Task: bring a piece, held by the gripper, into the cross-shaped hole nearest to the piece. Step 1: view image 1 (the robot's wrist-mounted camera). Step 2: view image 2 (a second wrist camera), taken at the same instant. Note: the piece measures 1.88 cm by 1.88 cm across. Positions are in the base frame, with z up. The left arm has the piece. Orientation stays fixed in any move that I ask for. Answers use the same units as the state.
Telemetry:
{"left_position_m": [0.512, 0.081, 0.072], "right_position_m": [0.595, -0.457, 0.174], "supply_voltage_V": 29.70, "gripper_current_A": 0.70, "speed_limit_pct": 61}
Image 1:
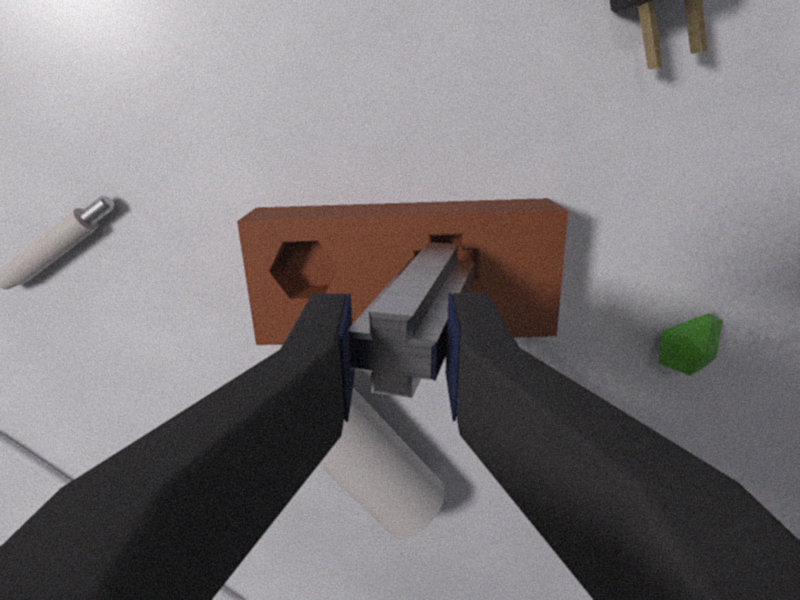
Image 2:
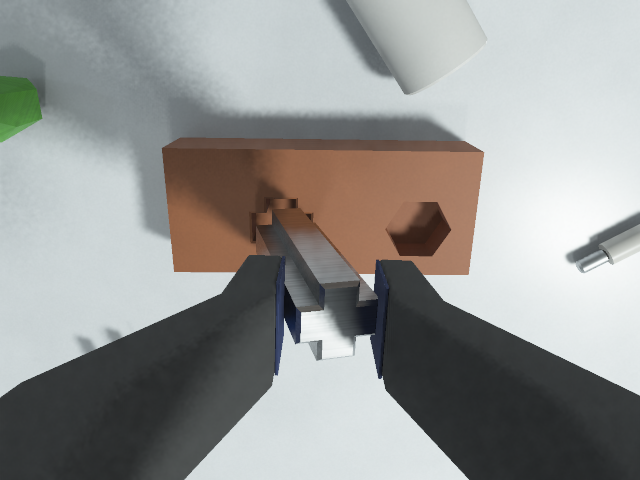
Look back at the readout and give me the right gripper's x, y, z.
[0.595, -0.457, 0.174]
